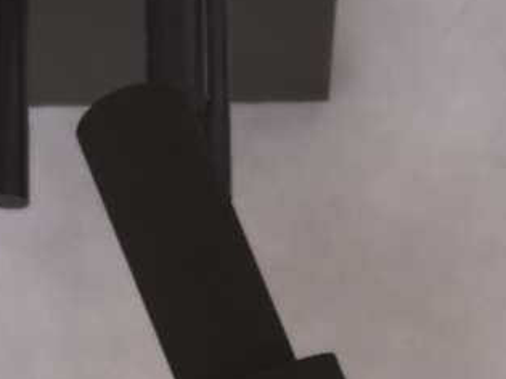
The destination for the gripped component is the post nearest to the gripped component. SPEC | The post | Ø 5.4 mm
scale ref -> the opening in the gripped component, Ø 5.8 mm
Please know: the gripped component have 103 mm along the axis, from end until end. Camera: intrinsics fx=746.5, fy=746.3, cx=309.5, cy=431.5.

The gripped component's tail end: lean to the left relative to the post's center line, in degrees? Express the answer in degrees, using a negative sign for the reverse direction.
-21
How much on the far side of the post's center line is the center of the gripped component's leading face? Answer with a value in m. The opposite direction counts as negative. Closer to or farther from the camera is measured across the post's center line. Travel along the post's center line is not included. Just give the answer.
-0.0036
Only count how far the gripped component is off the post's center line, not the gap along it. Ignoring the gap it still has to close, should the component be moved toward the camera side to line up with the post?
No
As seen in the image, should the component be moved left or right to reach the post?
Right
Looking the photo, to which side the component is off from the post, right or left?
Left
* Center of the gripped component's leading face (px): (132, 116)
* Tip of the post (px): (177, 98)
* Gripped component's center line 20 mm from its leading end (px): (223, 338)
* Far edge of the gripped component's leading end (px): (136, 145)
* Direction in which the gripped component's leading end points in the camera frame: [-0.38, -0.92, 0.03]
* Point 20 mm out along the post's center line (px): (181, 320)
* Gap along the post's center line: 0.0037 m
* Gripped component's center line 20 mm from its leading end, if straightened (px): (136, 356)
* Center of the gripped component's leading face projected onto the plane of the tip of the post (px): (132, 73)
